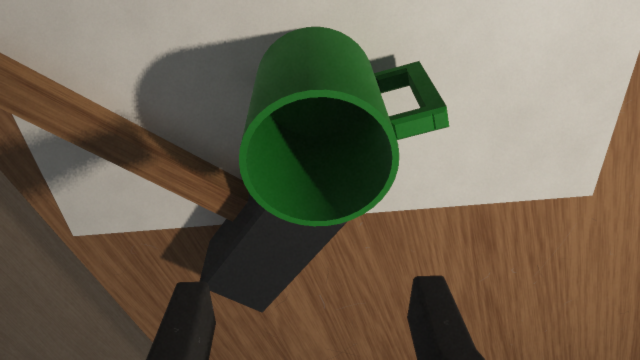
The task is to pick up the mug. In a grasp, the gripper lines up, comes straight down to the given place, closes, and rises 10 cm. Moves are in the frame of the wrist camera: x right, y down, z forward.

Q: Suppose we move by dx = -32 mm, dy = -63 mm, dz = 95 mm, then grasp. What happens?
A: It's held firmly, and lifts cleanly.

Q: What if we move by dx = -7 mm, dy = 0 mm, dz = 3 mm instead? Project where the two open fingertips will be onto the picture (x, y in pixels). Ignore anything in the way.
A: [192, 301] and [385, 296]

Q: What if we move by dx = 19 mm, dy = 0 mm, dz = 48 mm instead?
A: [284, 273] and [432, 269]

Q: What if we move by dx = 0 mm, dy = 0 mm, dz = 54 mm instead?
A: [242, 269] and [385, 266]

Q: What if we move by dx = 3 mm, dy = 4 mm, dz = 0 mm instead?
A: [223, 316] and [420, 310]
